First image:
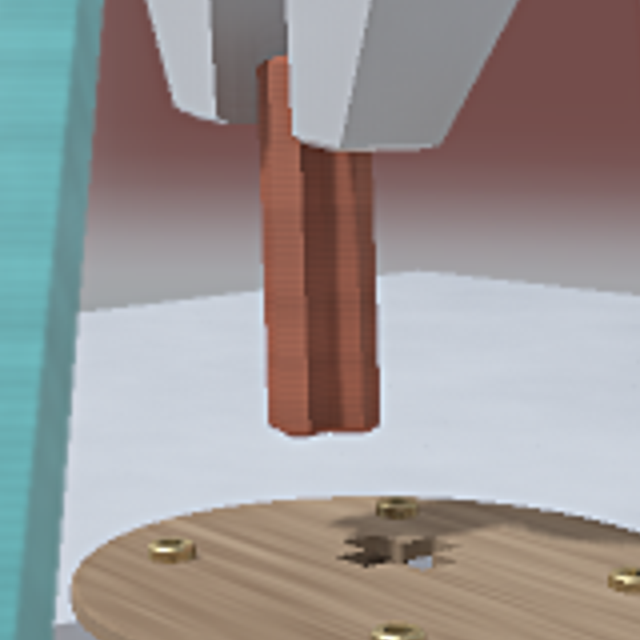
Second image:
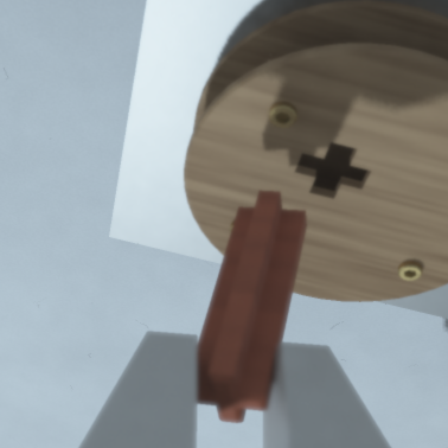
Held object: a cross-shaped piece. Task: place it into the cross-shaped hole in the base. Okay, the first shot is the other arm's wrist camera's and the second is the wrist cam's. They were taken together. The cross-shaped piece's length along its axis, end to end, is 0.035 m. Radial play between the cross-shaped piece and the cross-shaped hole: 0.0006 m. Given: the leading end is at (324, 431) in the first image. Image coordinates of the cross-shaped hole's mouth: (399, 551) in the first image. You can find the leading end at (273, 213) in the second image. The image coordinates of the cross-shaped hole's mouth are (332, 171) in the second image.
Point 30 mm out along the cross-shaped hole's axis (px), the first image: (405, 223)
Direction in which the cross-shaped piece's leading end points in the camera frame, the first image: [0.03, 1.00, 0.01]
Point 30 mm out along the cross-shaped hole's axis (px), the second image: (323, 321)
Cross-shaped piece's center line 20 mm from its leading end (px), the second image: (248, 312)
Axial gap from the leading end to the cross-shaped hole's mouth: 10.0 mm
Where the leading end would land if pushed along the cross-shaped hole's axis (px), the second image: (279, 169)
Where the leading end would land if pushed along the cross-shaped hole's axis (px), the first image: (322, 536)
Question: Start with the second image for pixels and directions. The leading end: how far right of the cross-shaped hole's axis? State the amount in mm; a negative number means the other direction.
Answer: -8.6
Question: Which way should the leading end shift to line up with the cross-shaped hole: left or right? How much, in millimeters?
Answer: 8.6 mm right
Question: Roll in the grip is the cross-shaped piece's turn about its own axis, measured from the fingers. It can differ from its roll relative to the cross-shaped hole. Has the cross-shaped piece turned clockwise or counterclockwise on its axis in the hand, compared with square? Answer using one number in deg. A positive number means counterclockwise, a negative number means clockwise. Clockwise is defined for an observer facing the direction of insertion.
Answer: 15
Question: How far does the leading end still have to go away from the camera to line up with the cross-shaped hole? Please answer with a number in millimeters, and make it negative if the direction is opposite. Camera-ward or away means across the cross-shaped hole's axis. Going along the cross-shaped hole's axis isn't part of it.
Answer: -0.4
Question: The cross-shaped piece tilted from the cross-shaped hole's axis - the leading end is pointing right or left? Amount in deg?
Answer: 5° right
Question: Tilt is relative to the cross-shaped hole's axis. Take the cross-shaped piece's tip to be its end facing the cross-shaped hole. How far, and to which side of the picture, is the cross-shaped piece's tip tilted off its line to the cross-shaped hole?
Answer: 5° to the right
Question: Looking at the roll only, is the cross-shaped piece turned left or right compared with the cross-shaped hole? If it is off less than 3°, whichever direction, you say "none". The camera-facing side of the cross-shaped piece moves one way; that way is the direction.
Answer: Left
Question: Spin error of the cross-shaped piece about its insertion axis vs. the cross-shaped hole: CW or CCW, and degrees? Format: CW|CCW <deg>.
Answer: CCW 20
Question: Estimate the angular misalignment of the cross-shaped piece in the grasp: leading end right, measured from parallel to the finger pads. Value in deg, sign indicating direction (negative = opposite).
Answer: 12
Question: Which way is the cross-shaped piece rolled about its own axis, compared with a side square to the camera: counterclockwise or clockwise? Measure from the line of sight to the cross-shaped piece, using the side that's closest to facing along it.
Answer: Counterclockwise
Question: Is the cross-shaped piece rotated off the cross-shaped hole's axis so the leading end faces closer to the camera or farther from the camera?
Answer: Farther
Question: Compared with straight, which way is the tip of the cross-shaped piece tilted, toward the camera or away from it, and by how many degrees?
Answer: Away from the camera, 2°
